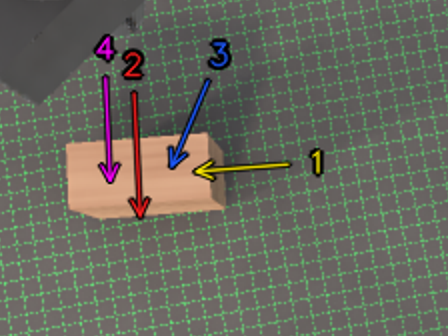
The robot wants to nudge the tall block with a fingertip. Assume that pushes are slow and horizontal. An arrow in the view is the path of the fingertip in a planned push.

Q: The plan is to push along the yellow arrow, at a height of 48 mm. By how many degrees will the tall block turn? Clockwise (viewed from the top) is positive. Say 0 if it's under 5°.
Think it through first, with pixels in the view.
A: The push goes from (288, 164) to (196, 171).
In the view, it goes mostly left.
The center of mass is at (150, 178). Projected to the push's height, it's at (144, 174).
The push's line passes through the center of mass.
Pushing left, through the center of mass, slides it with almost no turn.
Answer: 0
